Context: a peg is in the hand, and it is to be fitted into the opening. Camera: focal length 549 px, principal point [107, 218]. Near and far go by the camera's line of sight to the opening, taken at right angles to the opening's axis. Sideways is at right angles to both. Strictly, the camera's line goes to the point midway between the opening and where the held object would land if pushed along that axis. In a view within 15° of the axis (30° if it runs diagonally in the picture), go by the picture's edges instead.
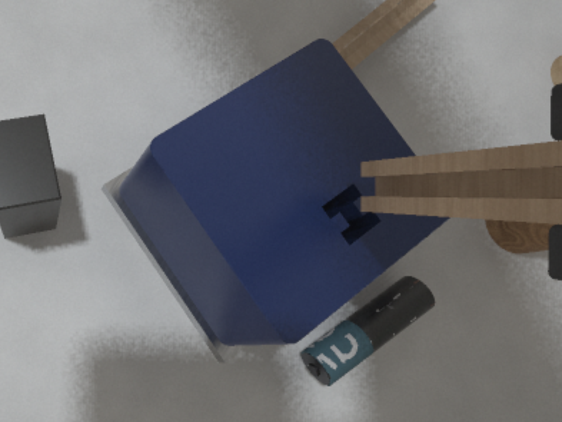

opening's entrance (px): [351, 214]
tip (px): [385, 186]
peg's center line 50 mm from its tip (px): [538, 182]
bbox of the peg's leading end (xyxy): [361, 161, 408, 211]
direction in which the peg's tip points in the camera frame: [-0.06, -0.05, 1.00]
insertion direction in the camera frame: [-0.18, 0.23, 0.95]
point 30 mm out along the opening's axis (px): [426, 184]
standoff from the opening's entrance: 14.8 mm
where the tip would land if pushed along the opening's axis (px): [351, 200]
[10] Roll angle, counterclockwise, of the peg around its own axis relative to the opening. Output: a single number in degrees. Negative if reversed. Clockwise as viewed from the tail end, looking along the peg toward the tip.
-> -31
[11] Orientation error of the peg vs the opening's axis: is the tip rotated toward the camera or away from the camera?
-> away
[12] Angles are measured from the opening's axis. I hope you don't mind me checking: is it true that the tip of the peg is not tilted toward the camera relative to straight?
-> Yes
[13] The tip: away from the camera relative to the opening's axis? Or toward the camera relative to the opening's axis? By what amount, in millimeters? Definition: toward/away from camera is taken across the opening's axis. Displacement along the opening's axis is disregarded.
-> away, 2.2 mm
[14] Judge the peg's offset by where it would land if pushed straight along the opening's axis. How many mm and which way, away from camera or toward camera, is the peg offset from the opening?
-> 2.2 mm away from the camera.
